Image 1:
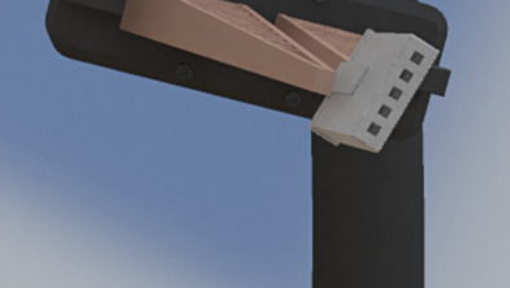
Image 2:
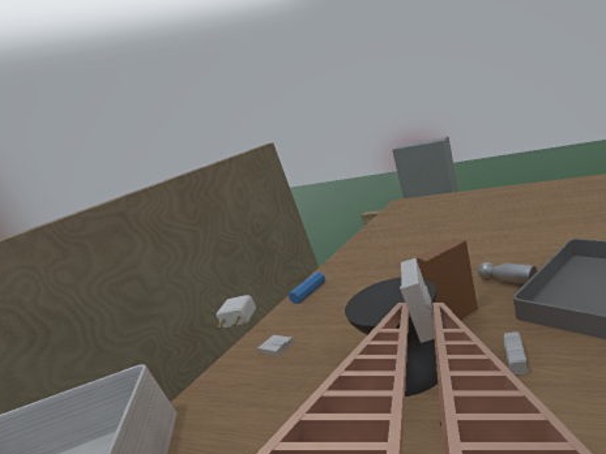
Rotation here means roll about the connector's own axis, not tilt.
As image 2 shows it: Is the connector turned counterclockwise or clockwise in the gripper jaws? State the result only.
counterclockwise
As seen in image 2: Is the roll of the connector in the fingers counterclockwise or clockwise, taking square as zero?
counterclockwise
